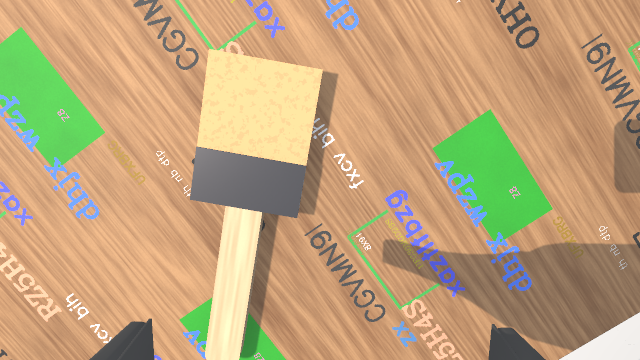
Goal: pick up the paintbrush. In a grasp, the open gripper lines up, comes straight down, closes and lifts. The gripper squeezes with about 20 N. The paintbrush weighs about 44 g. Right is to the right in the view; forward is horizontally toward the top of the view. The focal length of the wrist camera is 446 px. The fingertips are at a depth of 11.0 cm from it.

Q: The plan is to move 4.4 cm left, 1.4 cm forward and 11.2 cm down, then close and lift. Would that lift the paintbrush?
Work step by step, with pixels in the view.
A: Open fingertips: [147, 187] and [316, 189]
Their height above the table: 0.8 cm
Way in: clear.
The fingers overlap it by 0.5 cm from their tips.
Width at the pads: 5.3 cm
Once gripped, the pads press on it about 5° from head-on.
Weight: about 44 g
Center of mass: [248, 190], 0.1 cm horizontally from the middle of where it's gripped
The pads can hold that.
Answer: Yes.
